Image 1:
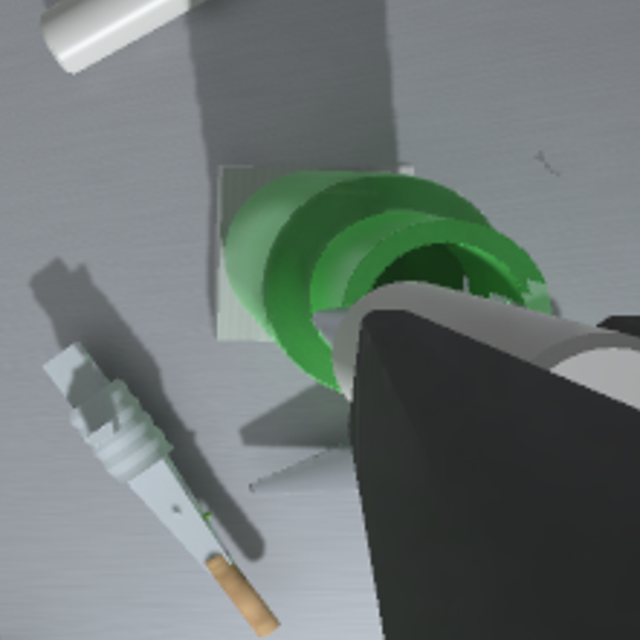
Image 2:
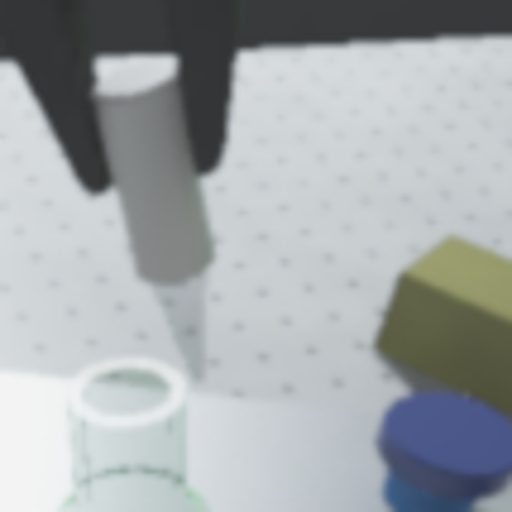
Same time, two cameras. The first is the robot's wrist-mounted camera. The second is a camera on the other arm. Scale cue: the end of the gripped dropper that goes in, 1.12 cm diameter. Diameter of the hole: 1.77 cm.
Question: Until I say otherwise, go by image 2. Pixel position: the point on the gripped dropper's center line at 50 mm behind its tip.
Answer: (148, 138)
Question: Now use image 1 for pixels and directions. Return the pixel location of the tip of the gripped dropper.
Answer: (321, 318)
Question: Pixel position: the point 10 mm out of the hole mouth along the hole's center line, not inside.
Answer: (466, 325)
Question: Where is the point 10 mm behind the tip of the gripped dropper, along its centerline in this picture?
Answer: (351, 330)
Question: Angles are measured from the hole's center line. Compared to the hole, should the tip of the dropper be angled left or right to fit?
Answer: Right.
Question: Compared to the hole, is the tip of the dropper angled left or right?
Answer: Left.
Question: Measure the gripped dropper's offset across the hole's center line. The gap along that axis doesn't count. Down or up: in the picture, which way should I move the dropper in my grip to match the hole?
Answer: up
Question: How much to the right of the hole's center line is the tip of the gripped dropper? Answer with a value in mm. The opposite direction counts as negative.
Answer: -14.3
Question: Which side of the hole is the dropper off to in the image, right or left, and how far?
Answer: Left, 14.3 mm
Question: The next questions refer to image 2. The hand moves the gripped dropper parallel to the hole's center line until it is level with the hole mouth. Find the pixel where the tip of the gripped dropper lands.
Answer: (200, 390)
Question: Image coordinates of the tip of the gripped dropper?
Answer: (200, 380)
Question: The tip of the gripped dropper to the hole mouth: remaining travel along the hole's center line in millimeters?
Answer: 2.4 mm
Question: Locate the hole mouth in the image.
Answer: (125, 391)
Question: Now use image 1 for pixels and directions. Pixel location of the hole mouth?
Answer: (444, 315)
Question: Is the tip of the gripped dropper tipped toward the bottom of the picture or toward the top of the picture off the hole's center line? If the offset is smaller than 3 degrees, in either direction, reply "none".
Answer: none
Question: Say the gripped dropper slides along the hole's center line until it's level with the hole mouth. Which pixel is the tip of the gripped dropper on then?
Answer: (318, 316)
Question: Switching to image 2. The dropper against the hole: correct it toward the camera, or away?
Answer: away
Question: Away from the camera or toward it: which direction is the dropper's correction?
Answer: Away from the camera.
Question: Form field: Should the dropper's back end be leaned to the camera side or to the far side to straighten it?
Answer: The back end should be leaned 2° to the camera side.
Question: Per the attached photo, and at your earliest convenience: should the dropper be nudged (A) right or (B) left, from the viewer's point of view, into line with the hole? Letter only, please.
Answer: B
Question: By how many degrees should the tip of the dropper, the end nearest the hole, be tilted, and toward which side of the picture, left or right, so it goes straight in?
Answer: 10° to the left
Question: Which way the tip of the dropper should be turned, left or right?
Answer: It should be turned to the left.
